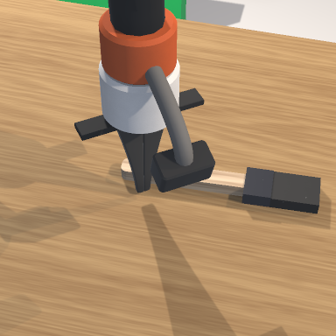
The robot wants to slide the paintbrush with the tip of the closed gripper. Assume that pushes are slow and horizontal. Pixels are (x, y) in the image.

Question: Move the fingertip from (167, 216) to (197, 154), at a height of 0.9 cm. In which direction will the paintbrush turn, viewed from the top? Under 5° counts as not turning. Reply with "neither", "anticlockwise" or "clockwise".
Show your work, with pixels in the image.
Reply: In the image, it goes mostly up.
The center of mass is at (235, 183).
The push's line passes left of the center of mass.
Pushing up, left of the center of mass, turns it clockwise.
Answer: clockwise
